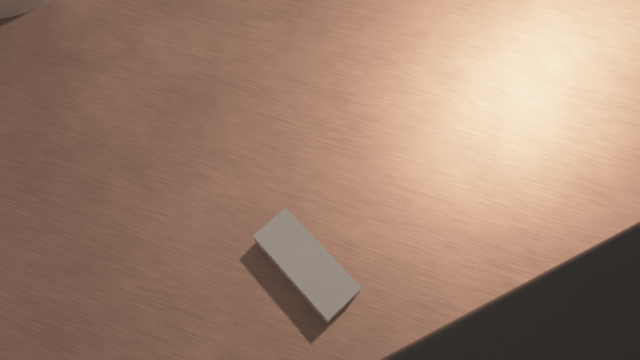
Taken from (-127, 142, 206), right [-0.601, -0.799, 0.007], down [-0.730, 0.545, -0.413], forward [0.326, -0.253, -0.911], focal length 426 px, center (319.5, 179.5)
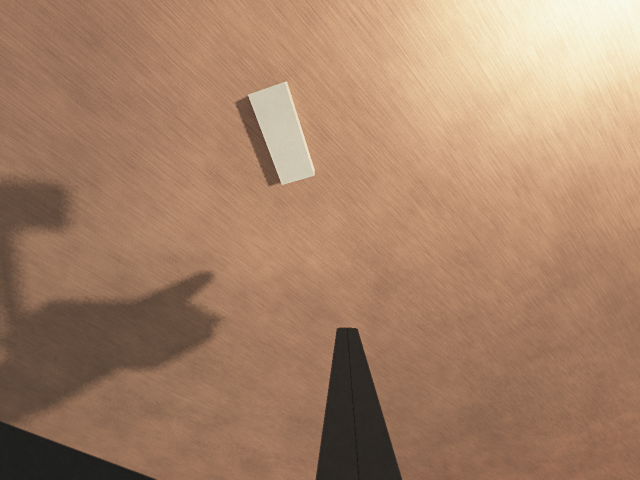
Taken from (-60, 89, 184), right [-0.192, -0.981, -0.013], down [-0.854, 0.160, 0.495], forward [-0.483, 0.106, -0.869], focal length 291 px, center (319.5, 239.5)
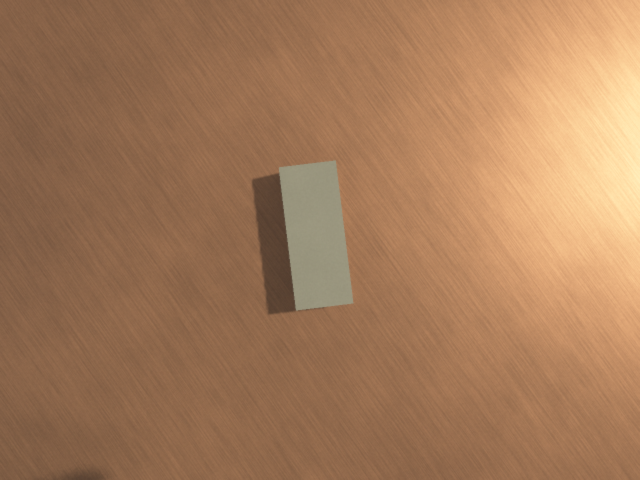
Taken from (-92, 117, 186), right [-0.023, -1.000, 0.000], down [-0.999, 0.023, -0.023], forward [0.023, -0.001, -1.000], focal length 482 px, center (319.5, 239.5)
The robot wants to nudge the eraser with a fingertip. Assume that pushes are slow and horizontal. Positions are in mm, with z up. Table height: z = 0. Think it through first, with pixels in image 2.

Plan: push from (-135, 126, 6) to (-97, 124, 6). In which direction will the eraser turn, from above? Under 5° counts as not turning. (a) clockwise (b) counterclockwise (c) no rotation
Center of mass: (284, 135)
Path: (291, 213) to (278, 156)
Looking along the push, its line passes 6 mm left of the center of mass.
Pushing on the left turns it clockwise.
Answer: a
